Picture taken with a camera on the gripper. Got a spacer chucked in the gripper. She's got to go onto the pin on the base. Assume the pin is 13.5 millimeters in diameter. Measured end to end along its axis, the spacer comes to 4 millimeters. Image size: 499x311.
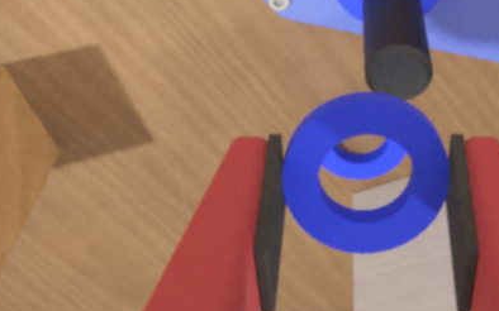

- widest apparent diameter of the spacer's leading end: 163 px
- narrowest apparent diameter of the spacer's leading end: 147 px

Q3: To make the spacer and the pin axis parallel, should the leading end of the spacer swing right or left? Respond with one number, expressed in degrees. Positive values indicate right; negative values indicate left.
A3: 4

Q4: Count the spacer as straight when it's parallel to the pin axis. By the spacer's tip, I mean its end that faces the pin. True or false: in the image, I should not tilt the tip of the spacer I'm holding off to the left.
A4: True
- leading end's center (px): [365, 167]
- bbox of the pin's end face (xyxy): [371, 54, 426, 99]
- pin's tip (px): [399, 77]

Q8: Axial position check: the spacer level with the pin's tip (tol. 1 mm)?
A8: no
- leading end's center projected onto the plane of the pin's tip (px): [362, 89]

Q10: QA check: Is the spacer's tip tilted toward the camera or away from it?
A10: The tip is tilted 15° away from the camera.

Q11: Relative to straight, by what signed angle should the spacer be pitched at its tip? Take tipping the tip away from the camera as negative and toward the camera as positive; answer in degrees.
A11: +15°
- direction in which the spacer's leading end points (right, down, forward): [-0.07, -0.28, 0.96]
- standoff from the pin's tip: 23.4 mm

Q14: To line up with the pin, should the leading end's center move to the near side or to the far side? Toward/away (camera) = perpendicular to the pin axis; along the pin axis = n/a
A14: near side

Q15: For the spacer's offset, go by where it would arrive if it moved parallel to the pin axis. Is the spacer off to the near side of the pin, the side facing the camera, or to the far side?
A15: far
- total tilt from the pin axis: 15°
